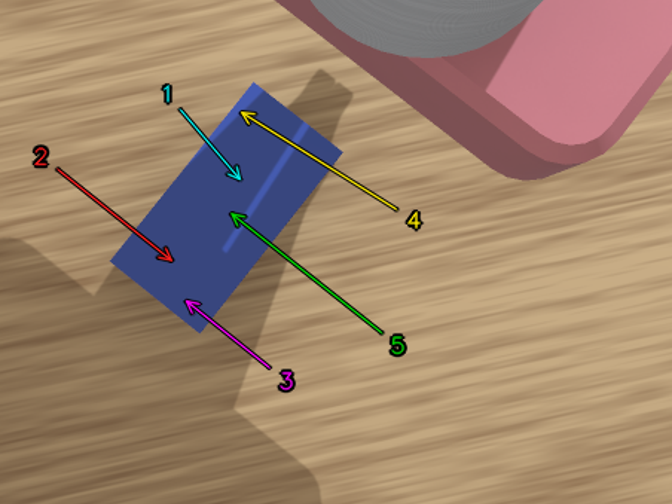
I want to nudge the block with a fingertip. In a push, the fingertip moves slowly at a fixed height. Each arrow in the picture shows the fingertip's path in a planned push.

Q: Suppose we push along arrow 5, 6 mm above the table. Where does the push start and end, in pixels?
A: From [381, 332] to [232, 214]

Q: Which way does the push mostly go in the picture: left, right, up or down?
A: left

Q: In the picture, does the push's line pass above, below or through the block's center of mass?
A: Through it

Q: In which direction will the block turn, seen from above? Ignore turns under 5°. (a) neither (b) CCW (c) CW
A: a
